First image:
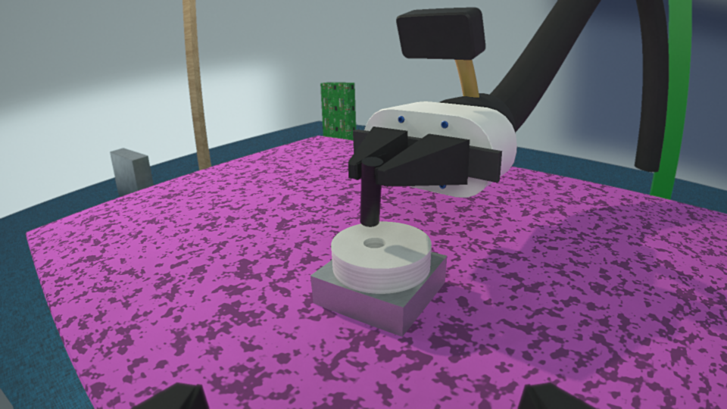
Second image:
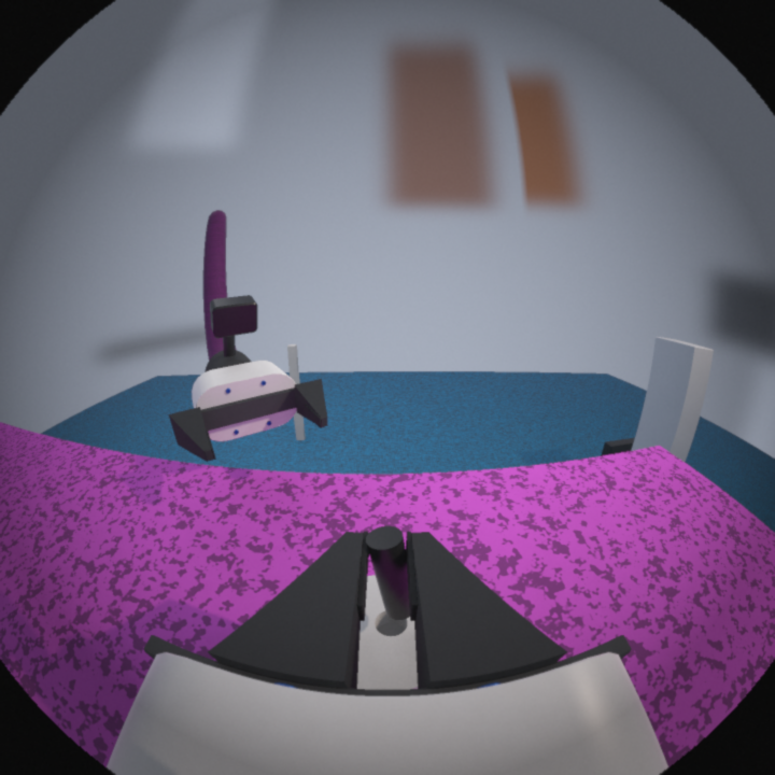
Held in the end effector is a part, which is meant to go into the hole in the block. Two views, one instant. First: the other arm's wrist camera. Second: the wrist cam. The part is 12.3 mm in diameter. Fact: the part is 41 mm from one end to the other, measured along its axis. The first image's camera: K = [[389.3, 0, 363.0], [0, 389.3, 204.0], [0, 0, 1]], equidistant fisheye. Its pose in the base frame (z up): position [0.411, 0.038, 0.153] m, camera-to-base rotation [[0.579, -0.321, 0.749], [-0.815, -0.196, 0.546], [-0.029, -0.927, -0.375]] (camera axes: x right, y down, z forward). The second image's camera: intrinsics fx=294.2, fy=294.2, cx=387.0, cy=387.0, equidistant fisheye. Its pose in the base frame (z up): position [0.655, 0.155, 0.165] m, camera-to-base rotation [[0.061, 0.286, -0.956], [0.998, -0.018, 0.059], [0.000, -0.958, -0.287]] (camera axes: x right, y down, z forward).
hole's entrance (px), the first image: [374, 242]
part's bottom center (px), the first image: [369, 221]
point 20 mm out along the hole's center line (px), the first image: [374, 213]
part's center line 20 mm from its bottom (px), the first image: [370, 193]
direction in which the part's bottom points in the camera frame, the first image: [-0.03, 0.85, 0.53]
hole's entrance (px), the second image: [391, 622]
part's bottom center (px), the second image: [400, 608]
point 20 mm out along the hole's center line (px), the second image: [391, 601]
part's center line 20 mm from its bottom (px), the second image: [393, 578]
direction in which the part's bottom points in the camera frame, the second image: [0.15, 0.97, 0.19]
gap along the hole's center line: 13.9 mm
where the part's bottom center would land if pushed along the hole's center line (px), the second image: [399, 622]
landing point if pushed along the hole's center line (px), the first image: [370, 241]
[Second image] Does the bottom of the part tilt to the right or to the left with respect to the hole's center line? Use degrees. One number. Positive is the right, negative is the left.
9
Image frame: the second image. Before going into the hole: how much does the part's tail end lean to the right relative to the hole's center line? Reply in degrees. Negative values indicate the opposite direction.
-9
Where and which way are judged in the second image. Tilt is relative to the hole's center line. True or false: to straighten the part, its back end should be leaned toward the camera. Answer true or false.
true
